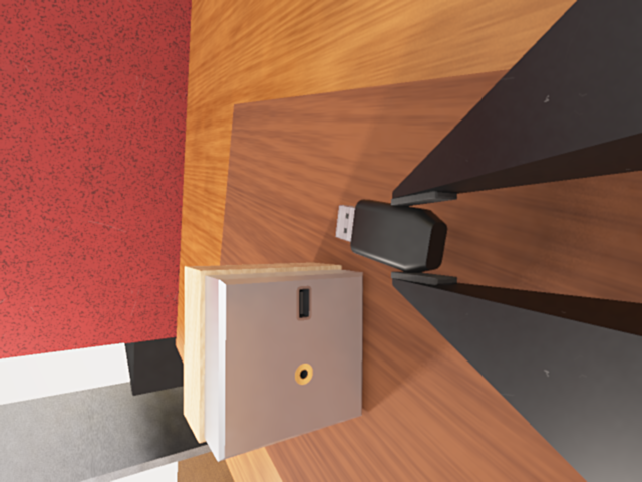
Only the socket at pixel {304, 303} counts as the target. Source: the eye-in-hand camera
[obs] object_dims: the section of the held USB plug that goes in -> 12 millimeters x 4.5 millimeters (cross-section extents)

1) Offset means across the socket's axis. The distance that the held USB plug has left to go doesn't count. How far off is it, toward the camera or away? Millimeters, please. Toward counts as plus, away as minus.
+4.7 mm

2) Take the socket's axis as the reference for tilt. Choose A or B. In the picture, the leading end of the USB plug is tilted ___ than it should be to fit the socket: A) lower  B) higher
B

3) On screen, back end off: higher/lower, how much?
Lower, 11°

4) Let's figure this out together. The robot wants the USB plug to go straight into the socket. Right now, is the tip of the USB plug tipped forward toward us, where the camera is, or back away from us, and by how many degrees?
Forward toward us, 3 degrees.

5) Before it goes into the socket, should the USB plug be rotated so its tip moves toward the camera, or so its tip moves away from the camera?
It should be rotated so its tip moves away from the camera.

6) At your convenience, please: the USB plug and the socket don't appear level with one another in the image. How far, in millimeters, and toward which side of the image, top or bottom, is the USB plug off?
Toward the top, 34.4 mm
